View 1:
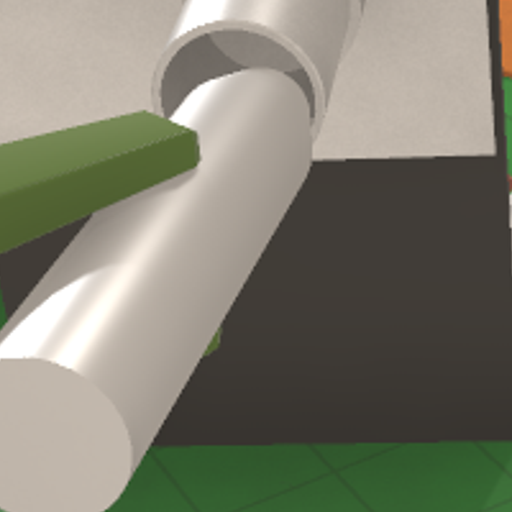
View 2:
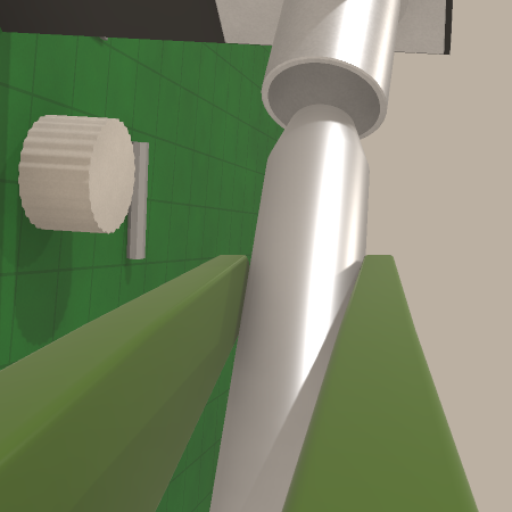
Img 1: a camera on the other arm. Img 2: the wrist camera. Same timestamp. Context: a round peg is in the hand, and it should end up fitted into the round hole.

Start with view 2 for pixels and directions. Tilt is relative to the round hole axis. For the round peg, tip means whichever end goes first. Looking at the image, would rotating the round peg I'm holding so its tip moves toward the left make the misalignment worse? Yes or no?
Yes
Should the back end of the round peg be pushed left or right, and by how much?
Left, 3°
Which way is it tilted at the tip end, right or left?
left
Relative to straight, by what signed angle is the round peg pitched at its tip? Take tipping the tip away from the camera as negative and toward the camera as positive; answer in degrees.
-7°
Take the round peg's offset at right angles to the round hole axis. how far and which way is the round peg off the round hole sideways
0.8 mm right
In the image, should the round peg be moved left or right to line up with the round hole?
Left
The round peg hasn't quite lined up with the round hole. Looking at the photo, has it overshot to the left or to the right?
It has overshot to the right.
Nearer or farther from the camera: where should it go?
nearer
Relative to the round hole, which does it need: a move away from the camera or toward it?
toward
